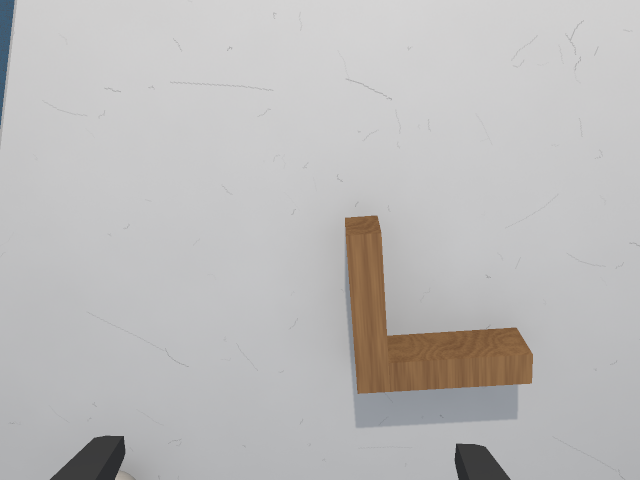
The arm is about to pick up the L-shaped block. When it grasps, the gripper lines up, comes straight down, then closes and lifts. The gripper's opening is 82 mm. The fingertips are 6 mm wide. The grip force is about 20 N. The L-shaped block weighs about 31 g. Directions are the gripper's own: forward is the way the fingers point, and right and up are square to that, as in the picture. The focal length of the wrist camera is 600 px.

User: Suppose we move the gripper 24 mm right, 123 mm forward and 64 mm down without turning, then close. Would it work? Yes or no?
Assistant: No

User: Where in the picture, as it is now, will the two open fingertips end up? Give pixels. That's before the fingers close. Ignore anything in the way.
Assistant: [274, 389] and [447, 392]
